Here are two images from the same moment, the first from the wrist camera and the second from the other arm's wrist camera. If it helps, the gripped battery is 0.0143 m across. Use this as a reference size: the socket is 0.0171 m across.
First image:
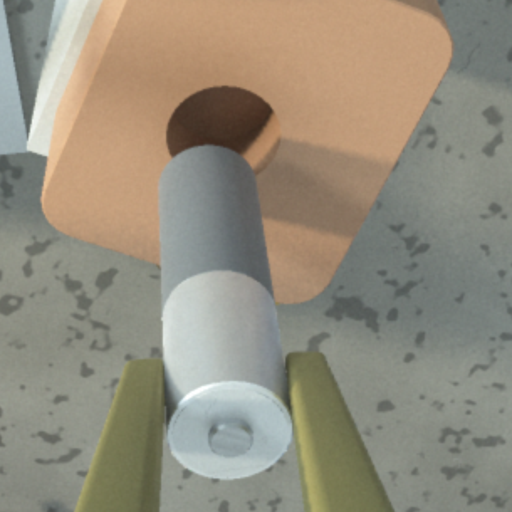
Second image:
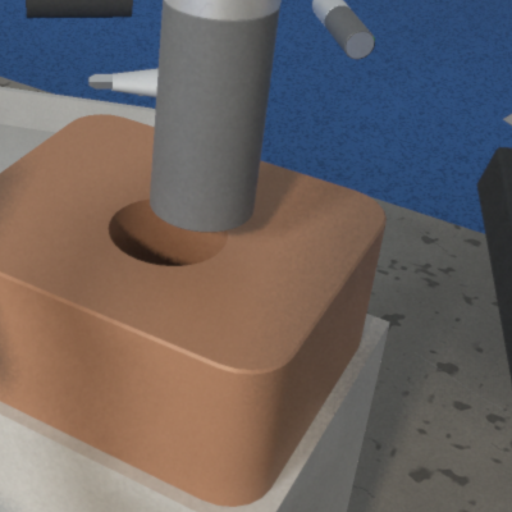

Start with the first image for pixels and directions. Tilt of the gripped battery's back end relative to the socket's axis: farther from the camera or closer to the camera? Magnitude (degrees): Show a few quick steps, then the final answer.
If it were straight, the gripped battery would be seen about 33° from end-on
It's seen about 33° from end-on
Its back end leans 33 - 33 = 0°
=> 0 degrees
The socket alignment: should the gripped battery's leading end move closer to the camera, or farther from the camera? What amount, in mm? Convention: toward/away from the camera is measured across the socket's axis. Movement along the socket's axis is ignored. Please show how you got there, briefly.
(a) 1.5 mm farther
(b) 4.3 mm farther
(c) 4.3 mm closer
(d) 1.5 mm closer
The first image: tip at (207, 186), socket at (223, 136)
The second image: tip at (201, 206), socket at (167, 230)
Let g be the gap along the axis, d the offset away from the first image's camera, and s the offset to the right in the first image
s ≈ -2.7 mm
In the first image it looks 7.0 mm out along the axis: 0.52 g + 0.86 d + 0.01 s = 7.0
In the second image it looks 3.7 mm out along the axis: 0.83 g - 0.01 d + 0.56 s = 3.7
Solving: g = 6.3 mm, d = 4.3 mm
=> c
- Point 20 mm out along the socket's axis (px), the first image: (228, 213)
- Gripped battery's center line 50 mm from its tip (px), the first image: (230, 433)
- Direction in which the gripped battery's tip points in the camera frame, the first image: [-0.05, -0.43, 0.90]
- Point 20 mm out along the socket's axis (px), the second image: (177, 106)
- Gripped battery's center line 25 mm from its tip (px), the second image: (217, 35)
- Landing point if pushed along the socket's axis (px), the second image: (197, 244)
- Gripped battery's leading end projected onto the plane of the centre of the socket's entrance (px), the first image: (206, 162)
